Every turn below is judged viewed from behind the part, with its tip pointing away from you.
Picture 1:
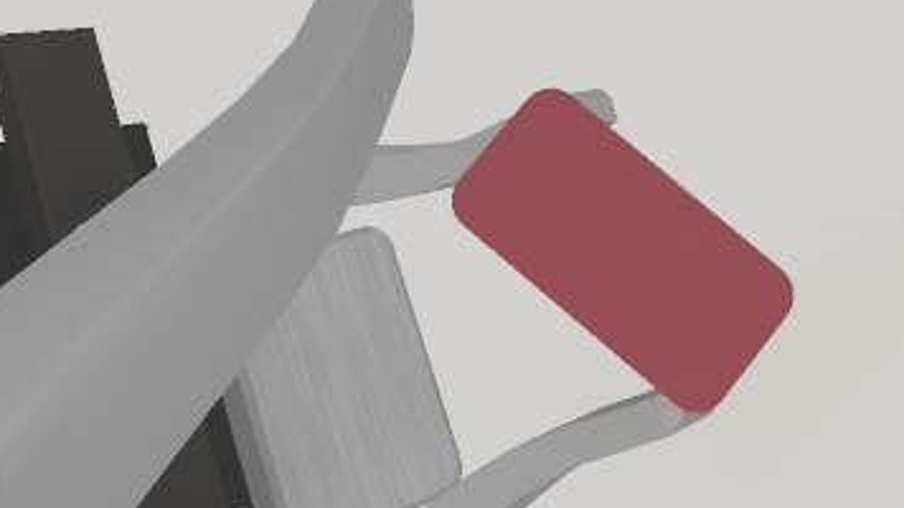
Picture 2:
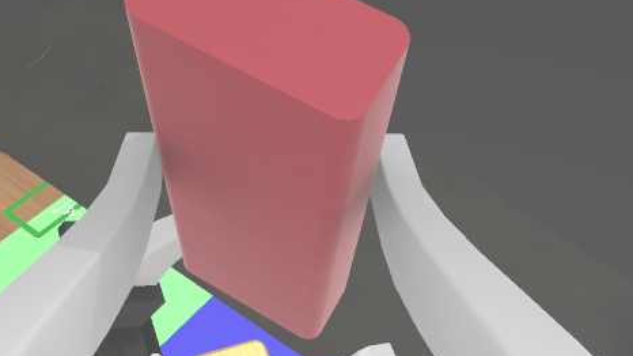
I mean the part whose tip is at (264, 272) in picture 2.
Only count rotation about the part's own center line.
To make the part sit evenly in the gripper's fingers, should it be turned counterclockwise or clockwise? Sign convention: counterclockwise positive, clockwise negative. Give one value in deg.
31
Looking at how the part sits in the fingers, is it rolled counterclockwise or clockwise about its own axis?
clockwise
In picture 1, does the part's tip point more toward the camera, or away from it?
toward
